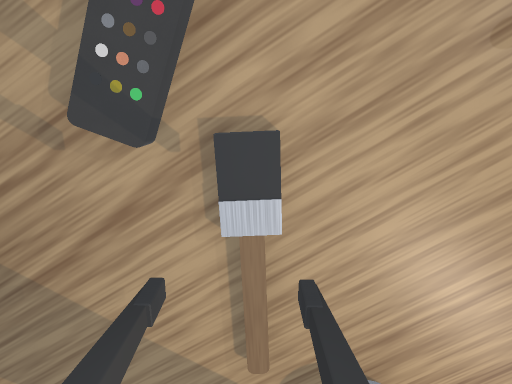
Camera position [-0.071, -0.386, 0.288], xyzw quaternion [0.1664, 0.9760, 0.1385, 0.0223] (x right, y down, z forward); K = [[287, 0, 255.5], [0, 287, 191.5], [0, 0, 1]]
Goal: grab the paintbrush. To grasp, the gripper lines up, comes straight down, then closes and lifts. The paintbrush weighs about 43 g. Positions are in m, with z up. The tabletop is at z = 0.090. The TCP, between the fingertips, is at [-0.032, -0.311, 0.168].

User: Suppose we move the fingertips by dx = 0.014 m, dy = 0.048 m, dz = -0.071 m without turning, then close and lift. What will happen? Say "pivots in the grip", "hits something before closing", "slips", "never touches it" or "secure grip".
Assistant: secure grip
